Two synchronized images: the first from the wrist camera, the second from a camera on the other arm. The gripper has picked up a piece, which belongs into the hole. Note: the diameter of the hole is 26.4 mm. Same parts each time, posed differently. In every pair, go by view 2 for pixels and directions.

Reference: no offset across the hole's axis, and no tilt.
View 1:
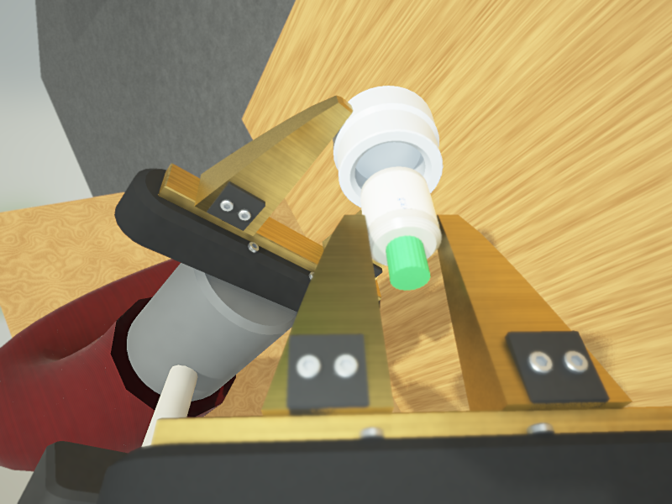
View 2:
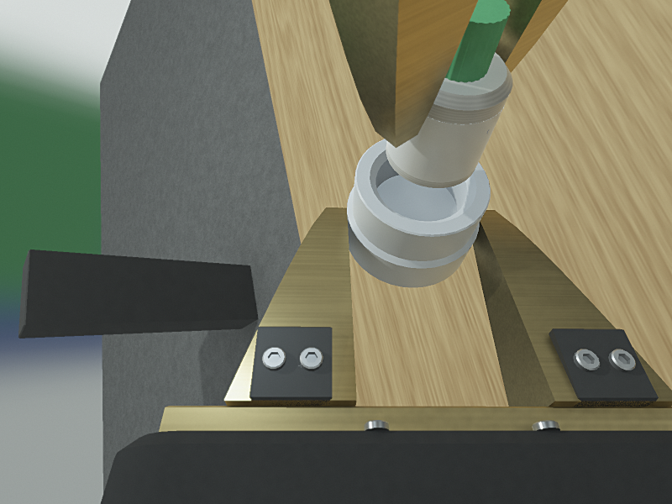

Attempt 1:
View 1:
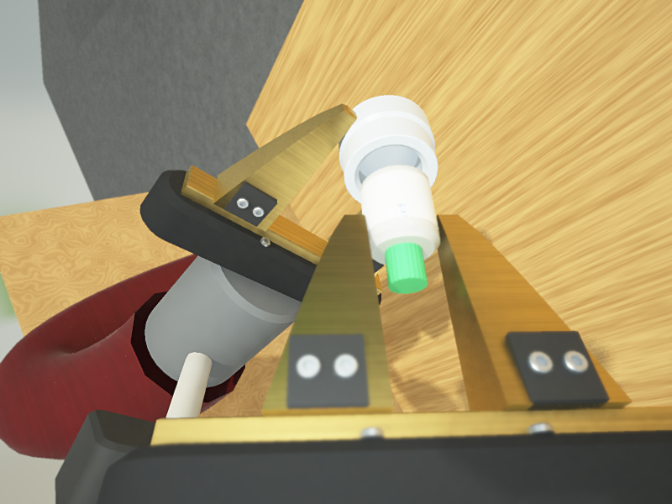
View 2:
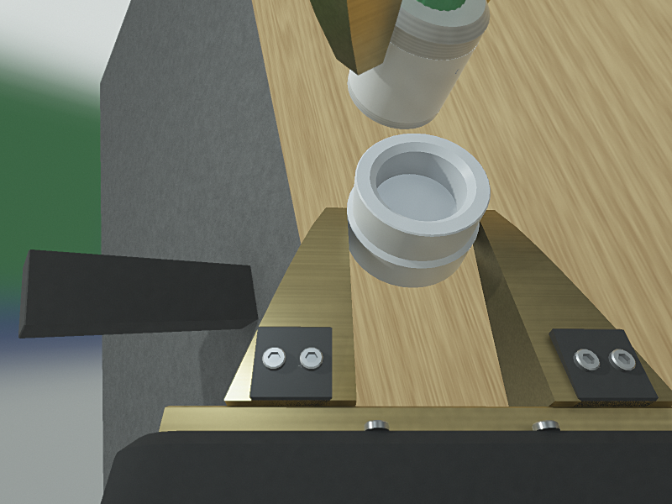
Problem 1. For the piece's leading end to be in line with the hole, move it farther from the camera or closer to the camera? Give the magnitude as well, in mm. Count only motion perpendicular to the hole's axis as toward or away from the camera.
closer, 4.9 mm

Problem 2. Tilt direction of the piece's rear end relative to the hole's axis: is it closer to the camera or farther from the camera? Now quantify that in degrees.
closer, 6°

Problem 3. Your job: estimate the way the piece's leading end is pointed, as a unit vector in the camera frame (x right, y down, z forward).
[-0.17, 0.39, 0.91]

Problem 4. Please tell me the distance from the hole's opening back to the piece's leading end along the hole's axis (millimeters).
21.5 mm
